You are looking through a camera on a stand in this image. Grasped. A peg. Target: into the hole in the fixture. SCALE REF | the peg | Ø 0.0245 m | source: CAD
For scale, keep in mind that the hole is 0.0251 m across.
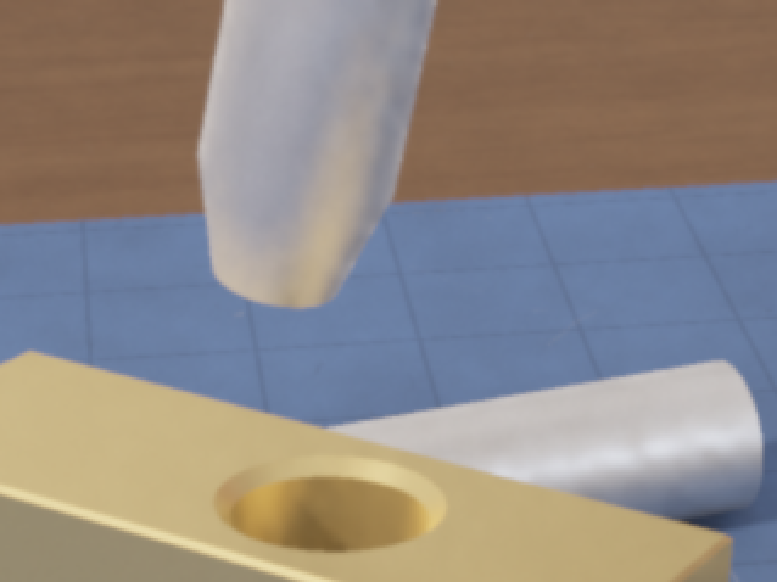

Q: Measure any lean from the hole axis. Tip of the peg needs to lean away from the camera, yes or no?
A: No
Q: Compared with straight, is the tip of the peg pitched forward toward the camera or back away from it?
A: The tip is pitched back away from the camera.
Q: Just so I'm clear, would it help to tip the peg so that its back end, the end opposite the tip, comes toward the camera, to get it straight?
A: No
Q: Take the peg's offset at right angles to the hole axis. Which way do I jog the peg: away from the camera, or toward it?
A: toward
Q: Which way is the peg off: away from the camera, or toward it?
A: away
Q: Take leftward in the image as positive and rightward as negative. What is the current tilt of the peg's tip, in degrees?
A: 10°
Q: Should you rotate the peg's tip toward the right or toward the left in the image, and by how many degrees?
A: Toward the right, 10°
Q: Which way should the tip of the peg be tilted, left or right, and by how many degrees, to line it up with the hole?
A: Right, 10 degrees
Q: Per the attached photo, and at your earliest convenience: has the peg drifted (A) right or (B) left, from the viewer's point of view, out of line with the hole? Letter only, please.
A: B
